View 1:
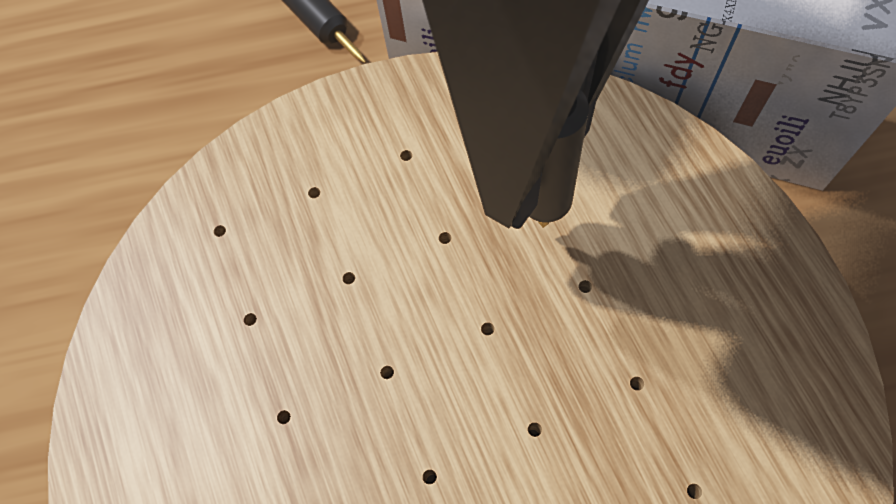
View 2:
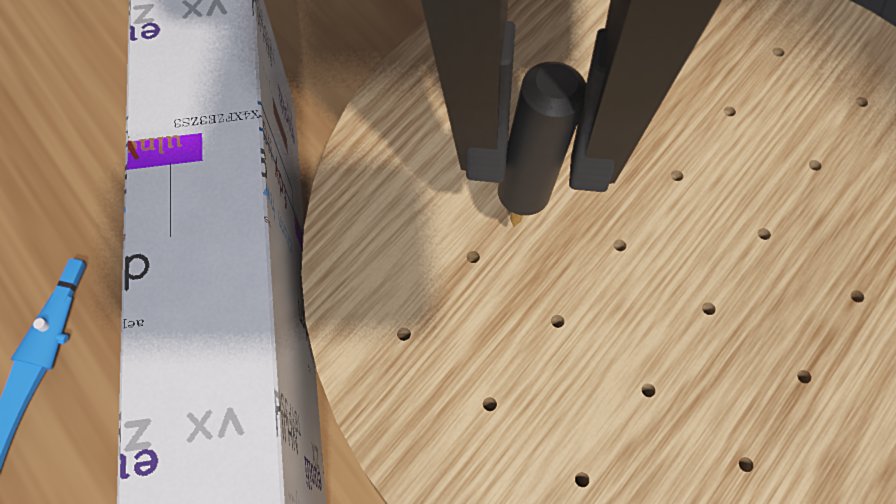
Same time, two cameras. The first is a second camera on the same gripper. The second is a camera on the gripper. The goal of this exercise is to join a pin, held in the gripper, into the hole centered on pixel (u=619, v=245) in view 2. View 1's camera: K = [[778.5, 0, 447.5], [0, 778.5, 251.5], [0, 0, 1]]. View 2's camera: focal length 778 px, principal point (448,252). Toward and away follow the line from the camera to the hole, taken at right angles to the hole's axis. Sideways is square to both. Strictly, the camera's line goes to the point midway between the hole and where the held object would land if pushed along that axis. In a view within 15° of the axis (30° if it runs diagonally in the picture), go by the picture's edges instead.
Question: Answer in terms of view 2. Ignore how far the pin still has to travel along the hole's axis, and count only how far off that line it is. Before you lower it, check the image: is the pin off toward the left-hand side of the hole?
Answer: Yes
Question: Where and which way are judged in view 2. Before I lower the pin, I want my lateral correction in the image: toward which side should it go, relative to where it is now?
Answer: The right.
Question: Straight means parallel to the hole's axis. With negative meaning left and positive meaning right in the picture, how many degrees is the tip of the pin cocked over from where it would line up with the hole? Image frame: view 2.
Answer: -2°
